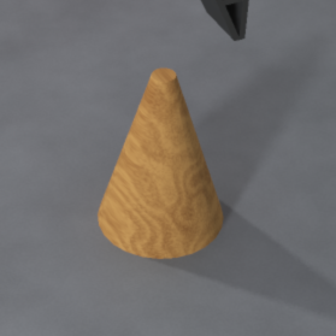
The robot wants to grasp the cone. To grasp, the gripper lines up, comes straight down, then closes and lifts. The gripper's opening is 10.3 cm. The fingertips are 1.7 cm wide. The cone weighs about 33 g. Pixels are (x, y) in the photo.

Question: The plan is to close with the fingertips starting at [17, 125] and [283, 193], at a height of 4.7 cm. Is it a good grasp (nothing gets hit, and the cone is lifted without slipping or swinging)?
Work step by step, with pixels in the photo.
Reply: Way in: clear.
Between the pads: nothing. They close 0.5 cm to the side of it.
Answer: No.
